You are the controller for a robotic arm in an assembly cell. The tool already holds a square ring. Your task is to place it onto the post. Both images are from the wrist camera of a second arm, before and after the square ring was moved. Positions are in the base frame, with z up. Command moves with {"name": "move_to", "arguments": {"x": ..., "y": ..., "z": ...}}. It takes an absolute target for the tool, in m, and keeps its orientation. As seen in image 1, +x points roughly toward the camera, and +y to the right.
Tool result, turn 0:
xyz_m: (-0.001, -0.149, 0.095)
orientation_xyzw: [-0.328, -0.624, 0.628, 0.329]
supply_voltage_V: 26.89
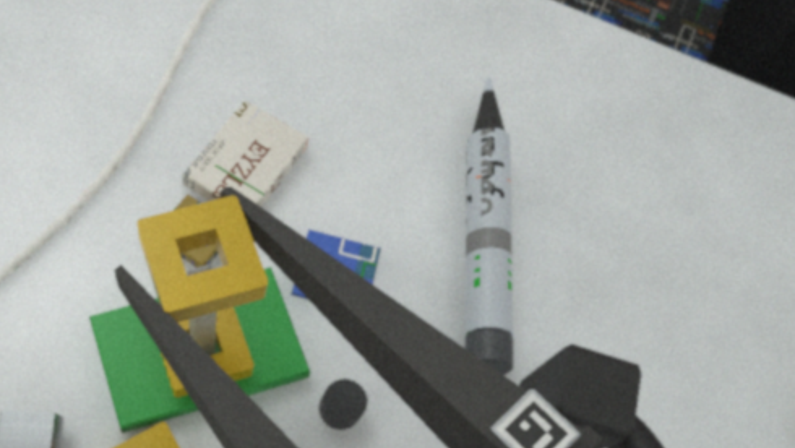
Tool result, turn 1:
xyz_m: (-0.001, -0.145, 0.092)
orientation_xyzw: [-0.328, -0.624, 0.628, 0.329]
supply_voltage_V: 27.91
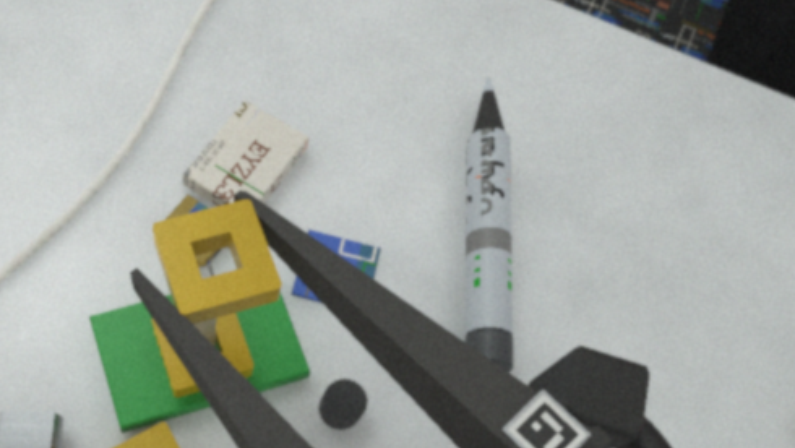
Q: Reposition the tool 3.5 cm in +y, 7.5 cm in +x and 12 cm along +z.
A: {"name": "move_to", "arguments": {"x": 0.074, "y": -0.110, "z": 0.212}}
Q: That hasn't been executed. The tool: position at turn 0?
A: (-0.001, -0.149, 0.095)
